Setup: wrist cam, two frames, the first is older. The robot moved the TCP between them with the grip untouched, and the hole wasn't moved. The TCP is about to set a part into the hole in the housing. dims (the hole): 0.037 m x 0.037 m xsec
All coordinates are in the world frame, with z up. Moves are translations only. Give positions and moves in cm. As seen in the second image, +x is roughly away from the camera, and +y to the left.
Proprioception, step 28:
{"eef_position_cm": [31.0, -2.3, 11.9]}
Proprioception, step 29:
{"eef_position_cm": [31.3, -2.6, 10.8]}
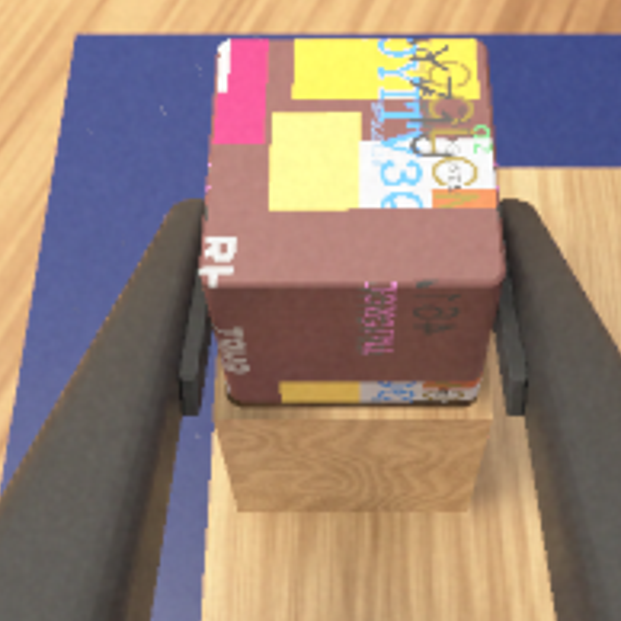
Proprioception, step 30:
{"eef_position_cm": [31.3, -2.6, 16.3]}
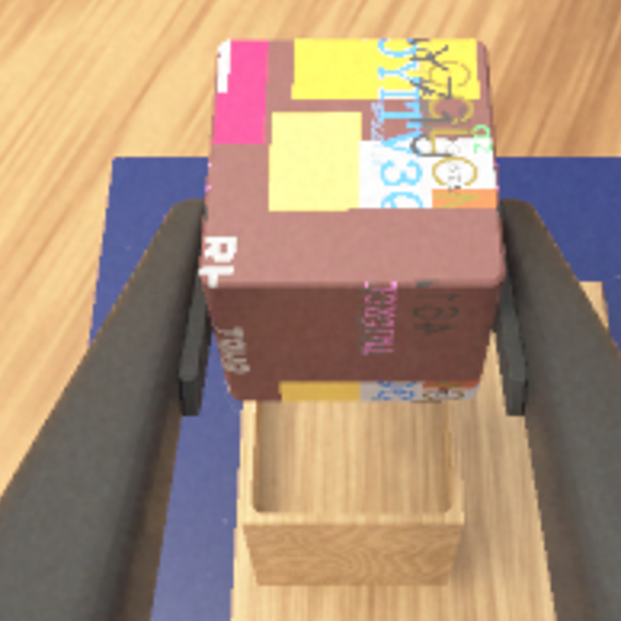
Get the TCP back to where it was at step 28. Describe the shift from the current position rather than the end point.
[-0.3, 0.3, -4.4]
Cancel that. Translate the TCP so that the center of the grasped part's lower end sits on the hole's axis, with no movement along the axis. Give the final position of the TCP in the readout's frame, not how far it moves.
[31.3, -2.6, 16.3]
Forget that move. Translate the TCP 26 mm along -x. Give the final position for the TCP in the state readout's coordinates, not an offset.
[28.7, -2.6, 16.3]
